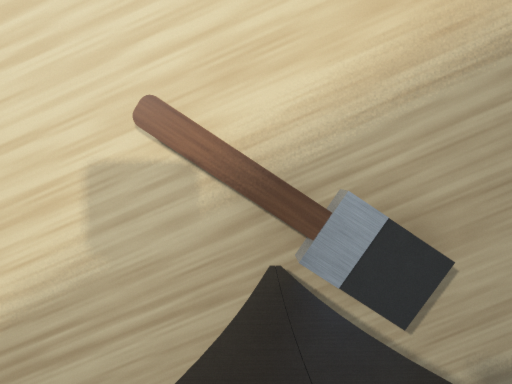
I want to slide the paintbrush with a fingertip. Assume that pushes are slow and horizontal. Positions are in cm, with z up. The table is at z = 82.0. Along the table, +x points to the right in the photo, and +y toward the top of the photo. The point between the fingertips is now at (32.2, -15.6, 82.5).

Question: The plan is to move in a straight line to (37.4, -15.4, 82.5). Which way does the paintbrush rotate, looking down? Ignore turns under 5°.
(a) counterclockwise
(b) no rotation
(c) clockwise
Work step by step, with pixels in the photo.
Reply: The push goes from (274, 276) to (366, 273).
In the photo, it goes mostly right.
The center of mass is at (316, 222).
The push's line passes below the center of mass.
Pushing right, below the center of mass, turns it counterclockwise.
Answer: a
